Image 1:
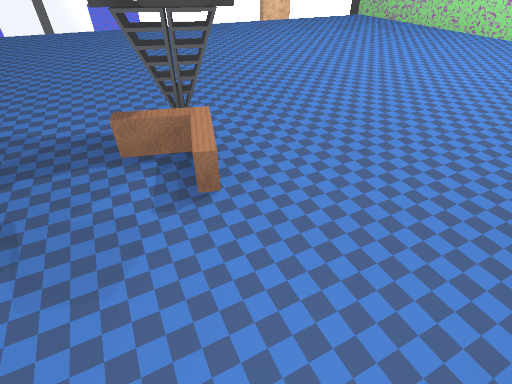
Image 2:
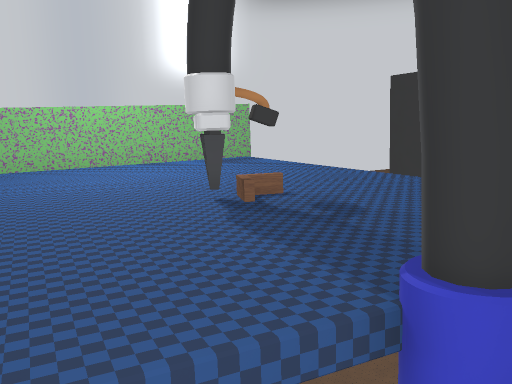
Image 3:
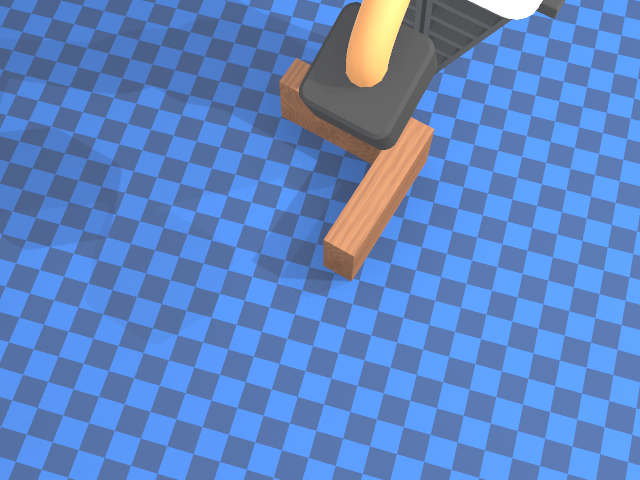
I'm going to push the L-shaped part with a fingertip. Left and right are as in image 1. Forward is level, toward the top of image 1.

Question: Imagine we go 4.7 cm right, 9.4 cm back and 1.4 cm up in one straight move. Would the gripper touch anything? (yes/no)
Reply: yes
